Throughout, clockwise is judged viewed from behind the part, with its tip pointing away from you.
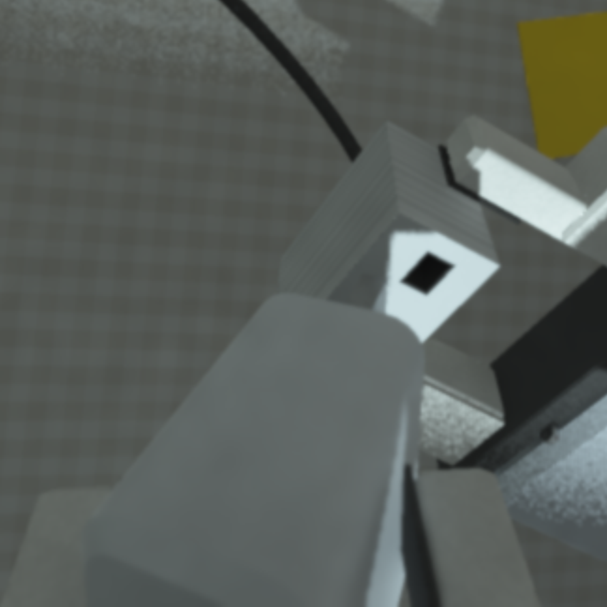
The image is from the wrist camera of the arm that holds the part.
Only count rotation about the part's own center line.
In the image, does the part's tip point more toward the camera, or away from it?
away
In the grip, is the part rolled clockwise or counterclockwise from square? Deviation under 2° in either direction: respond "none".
clockwise
